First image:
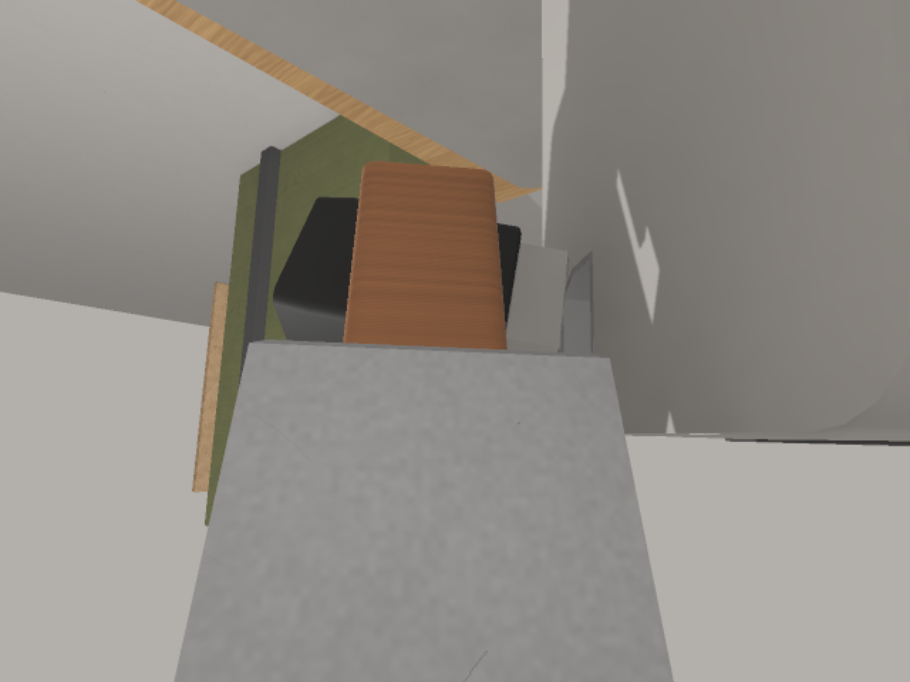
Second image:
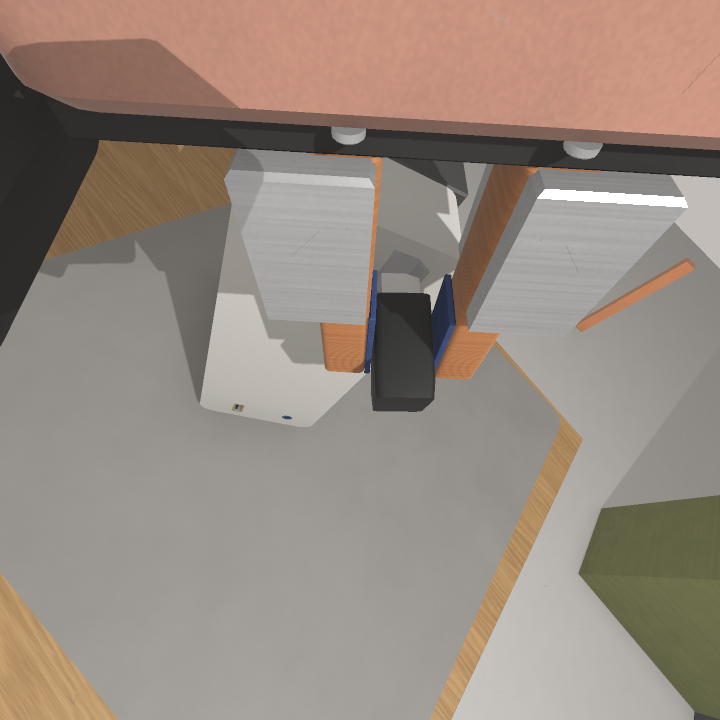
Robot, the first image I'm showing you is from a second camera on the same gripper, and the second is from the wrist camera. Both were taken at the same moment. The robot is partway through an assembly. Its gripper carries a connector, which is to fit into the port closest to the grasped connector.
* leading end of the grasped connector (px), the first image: [556, 321]
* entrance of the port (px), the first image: [576, 329]
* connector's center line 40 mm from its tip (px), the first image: [325, 278]
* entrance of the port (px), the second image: [399, 278]
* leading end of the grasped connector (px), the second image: [397, 287]
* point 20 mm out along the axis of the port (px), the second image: [399, 322]
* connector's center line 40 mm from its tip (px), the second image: [400, 395]
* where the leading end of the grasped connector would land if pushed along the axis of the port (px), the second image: [397, 280]
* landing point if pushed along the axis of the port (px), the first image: [576, 322]
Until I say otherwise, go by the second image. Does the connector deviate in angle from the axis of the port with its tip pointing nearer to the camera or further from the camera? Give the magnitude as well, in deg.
nearer, 12 degrees
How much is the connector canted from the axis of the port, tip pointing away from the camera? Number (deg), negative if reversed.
-12
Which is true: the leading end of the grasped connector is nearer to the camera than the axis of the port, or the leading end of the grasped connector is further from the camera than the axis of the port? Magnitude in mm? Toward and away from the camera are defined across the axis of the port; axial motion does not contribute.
further, 1.1 mm
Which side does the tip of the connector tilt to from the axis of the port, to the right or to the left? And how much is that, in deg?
left, 1 degree
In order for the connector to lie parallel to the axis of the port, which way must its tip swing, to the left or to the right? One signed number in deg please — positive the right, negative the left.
1
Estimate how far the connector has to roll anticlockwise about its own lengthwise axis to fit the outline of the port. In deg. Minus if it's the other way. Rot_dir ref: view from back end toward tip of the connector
-23
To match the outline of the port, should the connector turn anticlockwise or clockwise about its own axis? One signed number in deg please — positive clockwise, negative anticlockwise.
23
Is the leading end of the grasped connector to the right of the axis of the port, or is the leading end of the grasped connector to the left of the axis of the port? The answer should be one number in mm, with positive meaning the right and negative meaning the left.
-0.6
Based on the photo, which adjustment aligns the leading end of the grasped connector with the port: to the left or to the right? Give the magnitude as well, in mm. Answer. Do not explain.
right, 0.6 mm
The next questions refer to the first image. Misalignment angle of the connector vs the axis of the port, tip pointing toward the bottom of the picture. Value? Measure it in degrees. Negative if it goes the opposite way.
8
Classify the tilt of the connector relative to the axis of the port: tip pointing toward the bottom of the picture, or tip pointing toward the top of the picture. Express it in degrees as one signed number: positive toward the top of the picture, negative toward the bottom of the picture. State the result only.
-8
